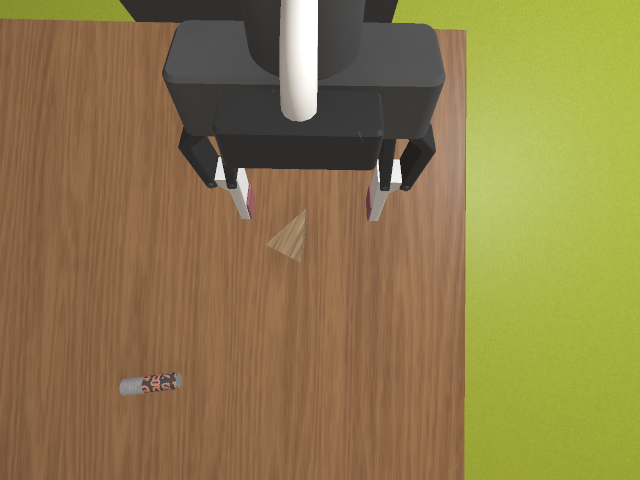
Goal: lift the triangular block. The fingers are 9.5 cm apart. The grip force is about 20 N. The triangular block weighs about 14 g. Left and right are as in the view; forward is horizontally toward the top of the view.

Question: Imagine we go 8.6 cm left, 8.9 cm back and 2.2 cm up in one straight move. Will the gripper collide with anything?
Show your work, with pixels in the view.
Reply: Path of the gripper's tip: (310, 209) to (197, 319)
Height above the table: 3.5 cm to 5.6 cm
Nothing is in the way.
Answer: No.
